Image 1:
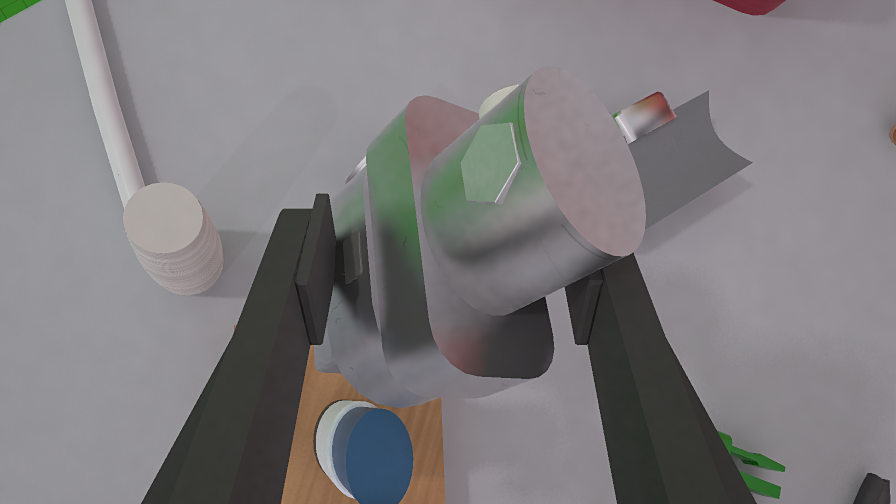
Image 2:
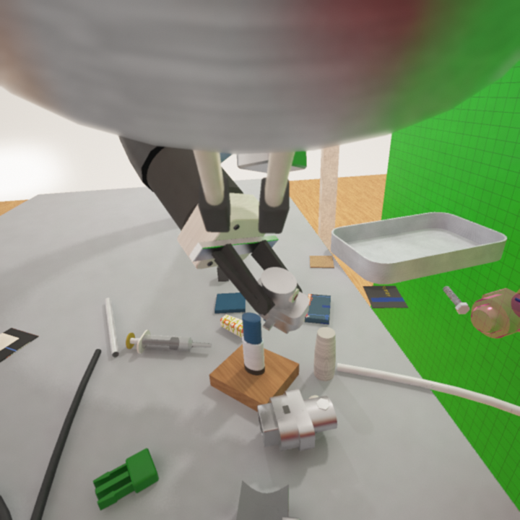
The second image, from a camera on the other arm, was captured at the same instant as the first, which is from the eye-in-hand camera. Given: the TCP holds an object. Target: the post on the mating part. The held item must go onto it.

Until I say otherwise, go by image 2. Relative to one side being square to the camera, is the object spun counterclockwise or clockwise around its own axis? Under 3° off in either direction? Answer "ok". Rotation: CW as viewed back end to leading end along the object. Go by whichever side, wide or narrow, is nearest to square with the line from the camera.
clockwise
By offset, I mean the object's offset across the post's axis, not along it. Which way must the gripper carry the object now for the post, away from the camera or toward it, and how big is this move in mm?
Away from the camera, 11.5 mm.
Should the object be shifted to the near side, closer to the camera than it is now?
No
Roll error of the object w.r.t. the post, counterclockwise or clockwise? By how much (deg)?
1° clockwise
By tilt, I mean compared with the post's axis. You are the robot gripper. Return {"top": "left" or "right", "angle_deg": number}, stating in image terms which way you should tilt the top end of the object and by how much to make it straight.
{"top": "right", "angle_deg": 2}
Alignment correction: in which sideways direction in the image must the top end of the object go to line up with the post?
Right
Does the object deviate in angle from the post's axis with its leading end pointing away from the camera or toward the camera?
away
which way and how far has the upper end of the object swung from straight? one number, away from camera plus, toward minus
-25°
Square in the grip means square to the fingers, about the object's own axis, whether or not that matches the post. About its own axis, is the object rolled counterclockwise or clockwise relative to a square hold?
counterclockwise
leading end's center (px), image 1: (356, 310)
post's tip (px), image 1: (380, 459)
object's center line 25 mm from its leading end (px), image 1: (440, 254)
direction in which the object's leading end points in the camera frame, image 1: [-0.60, 0.40, 0.69]
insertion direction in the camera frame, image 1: [-0.28, 0.21, 0.94]
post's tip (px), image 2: (251, 317)
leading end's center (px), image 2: (280, 318)
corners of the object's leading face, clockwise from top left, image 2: (274, 304), (299, 317), (287, 334), (262, 320)
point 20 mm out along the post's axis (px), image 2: (250, 296)
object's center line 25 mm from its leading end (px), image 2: (279, 302)
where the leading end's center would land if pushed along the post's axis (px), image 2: (280, 324)
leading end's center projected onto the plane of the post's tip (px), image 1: (352, 314)
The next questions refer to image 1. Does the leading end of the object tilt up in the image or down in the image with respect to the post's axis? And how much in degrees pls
13° down
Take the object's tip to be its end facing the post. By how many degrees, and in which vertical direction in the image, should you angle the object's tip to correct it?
13° up
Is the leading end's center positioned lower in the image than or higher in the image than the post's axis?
higher
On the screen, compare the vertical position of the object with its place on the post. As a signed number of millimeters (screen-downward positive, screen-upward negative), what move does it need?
+25.9 mm
